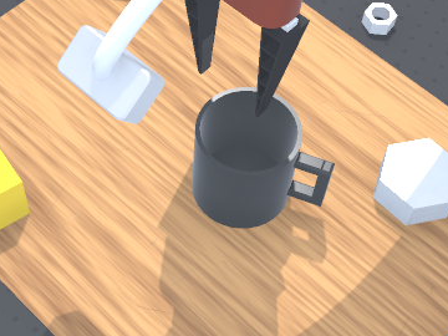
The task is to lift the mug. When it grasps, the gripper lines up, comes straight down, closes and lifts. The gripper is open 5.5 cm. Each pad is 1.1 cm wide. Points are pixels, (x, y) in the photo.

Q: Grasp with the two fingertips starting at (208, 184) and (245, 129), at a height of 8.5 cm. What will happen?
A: The fingers miss it, and close on air.
